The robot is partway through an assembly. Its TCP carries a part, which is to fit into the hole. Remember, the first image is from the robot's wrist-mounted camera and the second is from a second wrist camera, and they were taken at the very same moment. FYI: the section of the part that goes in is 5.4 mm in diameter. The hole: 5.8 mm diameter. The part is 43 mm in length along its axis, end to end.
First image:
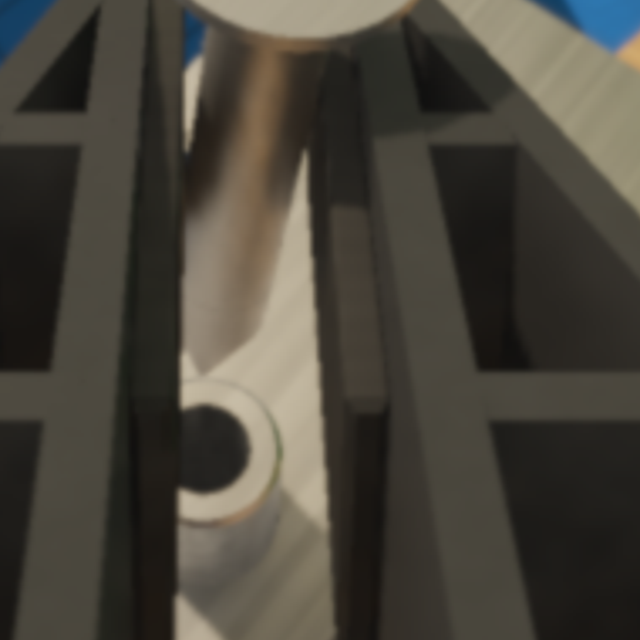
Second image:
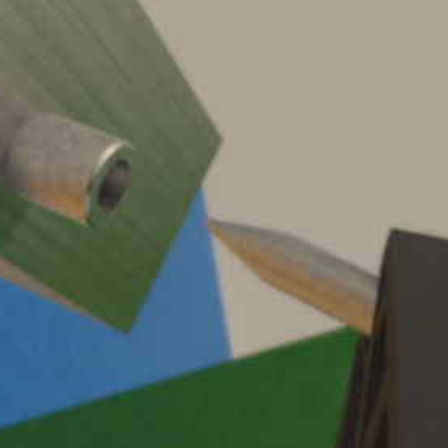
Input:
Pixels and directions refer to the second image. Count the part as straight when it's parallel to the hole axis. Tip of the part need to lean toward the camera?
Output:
No
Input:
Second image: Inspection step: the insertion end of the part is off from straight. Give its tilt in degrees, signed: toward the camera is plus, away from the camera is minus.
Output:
2°
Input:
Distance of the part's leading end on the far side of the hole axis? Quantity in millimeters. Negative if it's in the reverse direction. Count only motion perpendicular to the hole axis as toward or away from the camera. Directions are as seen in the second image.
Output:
0
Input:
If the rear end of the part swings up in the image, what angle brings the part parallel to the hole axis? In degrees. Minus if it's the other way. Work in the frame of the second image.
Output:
+5
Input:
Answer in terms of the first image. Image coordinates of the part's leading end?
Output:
(203, 369)
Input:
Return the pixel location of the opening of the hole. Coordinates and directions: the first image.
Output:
(204, 448)
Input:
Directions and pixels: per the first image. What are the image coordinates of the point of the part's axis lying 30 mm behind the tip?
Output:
(259, 83)
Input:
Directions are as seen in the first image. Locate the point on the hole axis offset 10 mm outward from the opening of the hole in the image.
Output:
(203, 377)
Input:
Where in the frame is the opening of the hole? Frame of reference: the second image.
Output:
(113, 185)
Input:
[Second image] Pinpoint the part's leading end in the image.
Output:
(205, 221)
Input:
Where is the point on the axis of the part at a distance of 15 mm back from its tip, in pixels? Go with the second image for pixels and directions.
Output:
(341, 289)
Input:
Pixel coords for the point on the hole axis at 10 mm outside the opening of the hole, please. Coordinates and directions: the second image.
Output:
(199, 220)
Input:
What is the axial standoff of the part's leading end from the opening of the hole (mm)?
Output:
11 mm
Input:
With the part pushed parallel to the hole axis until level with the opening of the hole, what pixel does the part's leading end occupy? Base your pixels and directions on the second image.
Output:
(114, 185)
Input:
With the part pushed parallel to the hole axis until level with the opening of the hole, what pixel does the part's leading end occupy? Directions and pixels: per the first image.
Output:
(203, 446)
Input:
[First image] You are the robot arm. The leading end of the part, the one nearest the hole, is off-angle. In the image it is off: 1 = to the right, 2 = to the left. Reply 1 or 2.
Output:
2
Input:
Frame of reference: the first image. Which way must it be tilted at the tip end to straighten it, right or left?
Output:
right
